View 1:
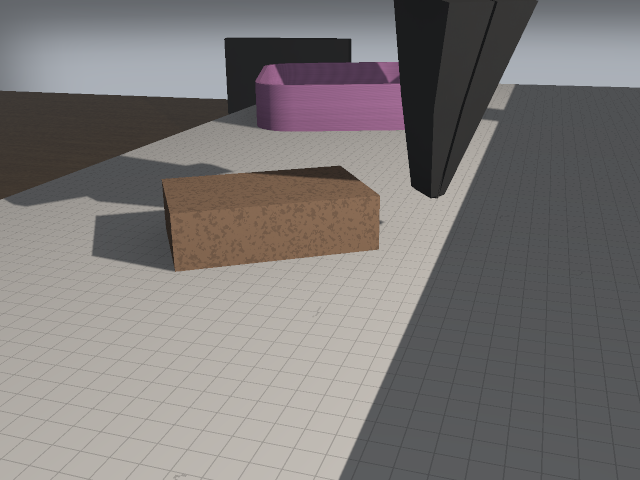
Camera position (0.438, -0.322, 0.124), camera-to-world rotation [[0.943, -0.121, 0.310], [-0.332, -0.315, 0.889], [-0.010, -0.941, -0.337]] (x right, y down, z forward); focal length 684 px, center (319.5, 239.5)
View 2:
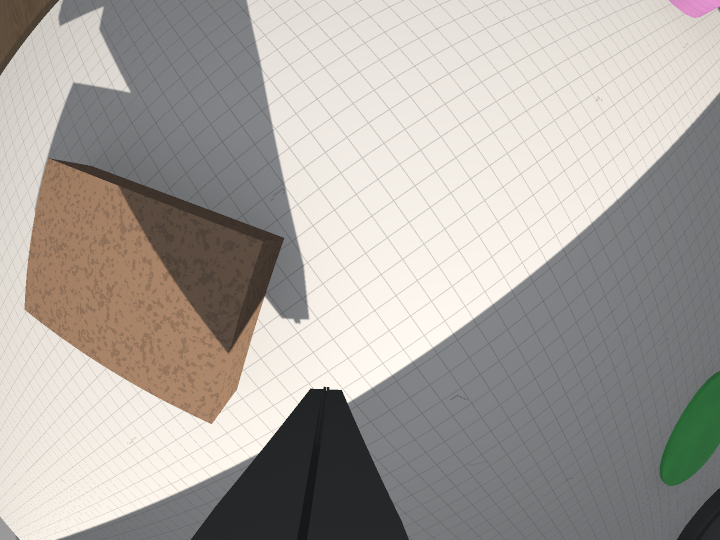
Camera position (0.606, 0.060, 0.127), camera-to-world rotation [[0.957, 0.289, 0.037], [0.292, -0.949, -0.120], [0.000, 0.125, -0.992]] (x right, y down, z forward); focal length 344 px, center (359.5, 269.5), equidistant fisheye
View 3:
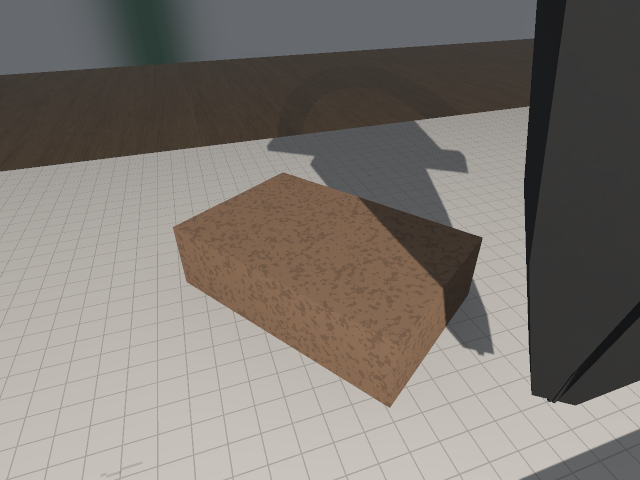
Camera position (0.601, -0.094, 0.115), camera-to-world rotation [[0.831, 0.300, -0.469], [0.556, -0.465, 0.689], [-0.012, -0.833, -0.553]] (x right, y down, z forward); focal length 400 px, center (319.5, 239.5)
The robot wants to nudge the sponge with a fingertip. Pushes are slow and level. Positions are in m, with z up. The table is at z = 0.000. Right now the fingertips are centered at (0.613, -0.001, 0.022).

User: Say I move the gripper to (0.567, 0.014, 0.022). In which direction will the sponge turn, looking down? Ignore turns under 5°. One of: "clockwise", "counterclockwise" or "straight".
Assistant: straight
